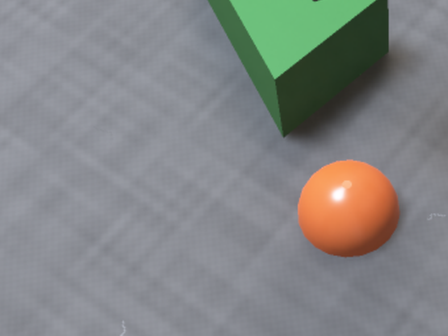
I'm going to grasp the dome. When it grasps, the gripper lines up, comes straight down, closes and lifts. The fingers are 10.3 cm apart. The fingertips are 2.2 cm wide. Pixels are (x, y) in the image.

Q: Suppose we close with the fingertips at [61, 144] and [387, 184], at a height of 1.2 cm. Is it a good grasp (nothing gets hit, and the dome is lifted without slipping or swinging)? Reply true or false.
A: false
